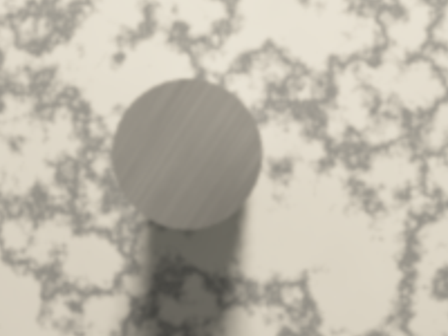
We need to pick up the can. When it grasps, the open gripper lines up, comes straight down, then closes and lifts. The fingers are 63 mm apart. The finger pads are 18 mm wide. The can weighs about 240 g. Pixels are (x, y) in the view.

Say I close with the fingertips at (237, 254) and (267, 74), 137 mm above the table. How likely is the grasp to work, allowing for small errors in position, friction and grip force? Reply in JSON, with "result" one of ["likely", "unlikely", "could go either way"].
{"result": "unlikely"}
